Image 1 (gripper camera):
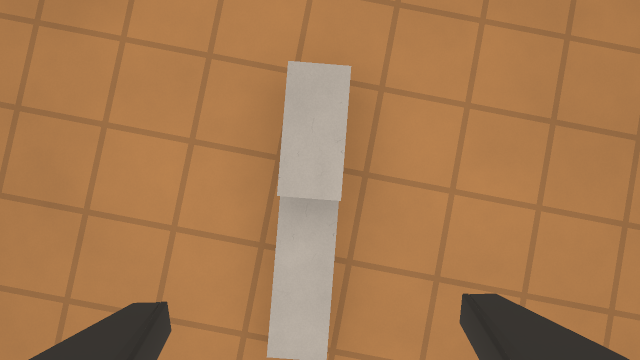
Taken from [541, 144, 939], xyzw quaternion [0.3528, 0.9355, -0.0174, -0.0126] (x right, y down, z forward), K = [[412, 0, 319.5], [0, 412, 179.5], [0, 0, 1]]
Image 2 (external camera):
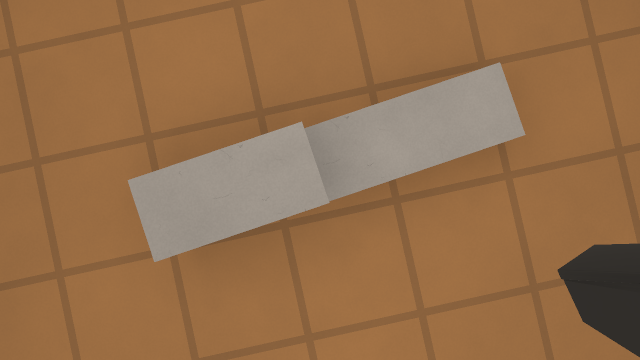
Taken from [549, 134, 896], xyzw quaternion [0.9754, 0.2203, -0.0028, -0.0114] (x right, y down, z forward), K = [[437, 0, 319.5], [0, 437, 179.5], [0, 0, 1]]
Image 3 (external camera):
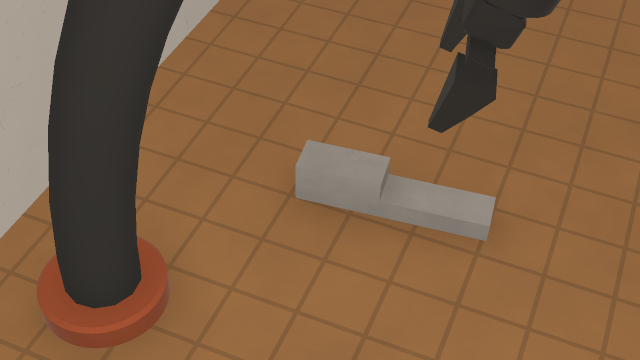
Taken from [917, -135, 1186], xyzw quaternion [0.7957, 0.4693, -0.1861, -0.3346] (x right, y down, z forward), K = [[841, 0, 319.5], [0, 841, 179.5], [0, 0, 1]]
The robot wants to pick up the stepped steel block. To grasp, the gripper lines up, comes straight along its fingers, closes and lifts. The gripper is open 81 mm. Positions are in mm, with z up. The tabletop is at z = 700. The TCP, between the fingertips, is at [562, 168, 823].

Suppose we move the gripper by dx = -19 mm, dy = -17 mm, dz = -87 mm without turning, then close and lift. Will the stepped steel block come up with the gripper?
No
